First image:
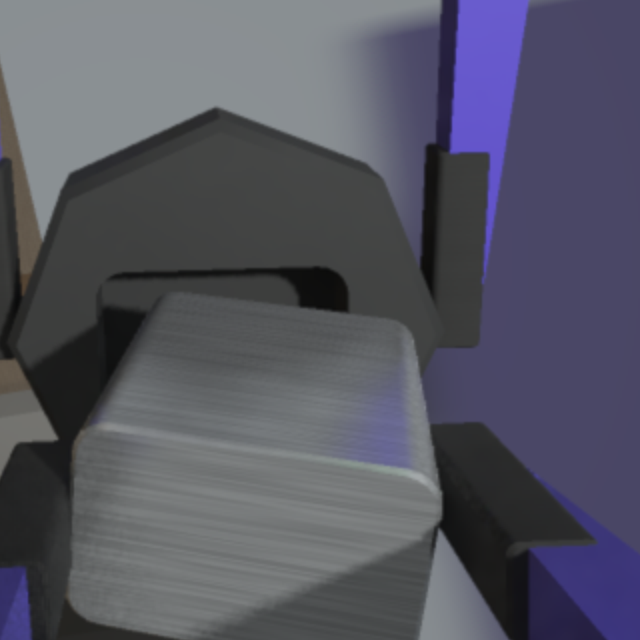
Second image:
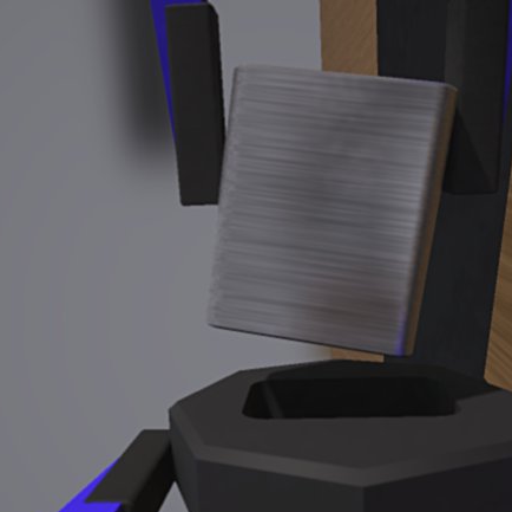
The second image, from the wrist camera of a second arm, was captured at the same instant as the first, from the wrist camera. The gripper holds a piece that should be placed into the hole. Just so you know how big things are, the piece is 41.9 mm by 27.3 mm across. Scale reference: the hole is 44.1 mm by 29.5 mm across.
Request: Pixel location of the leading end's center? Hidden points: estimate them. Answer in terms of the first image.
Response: (273, 382)
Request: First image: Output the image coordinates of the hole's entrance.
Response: (222, 348)
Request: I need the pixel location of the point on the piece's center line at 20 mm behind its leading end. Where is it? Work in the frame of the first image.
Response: (263, 437)
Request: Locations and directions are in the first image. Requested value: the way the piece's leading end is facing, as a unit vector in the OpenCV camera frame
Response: [0.20, -0.28, 0.94]
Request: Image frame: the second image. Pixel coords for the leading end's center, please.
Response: (310, 331)
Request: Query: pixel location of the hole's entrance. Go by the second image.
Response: (346, 395)
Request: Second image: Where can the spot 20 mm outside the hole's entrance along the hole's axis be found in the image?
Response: (345, 304)
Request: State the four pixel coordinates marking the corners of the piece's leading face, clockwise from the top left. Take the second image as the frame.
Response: (203, 326), (233, 309), (402, 336), (409, 359)
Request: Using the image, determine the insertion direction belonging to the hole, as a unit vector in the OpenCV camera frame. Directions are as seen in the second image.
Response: [0.04, 0.99, 0.16]
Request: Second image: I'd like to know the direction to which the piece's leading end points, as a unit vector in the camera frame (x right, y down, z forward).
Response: [-0.13, 0.98, 0.17]
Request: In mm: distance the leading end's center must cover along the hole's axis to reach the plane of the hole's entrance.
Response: 14.4 mm
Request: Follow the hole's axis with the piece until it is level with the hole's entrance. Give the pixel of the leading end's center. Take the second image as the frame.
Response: (312, 395)
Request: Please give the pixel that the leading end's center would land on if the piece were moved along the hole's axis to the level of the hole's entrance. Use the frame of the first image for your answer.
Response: (265, 350)
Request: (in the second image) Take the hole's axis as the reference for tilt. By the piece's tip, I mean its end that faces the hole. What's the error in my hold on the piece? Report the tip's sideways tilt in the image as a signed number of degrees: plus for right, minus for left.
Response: -10°
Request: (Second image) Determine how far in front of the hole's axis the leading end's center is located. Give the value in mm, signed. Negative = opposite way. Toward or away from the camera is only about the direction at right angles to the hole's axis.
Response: -0.2
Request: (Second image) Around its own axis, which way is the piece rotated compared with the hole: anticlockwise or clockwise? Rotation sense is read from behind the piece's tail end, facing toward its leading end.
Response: clockwise
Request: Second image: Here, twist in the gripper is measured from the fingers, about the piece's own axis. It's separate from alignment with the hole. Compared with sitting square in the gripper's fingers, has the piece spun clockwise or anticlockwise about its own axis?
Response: clockwise
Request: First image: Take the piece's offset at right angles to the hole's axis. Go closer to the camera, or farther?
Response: Closer.
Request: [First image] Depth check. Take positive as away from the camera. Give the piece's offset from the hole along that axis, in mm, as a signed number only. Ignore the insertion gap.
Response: +1.7
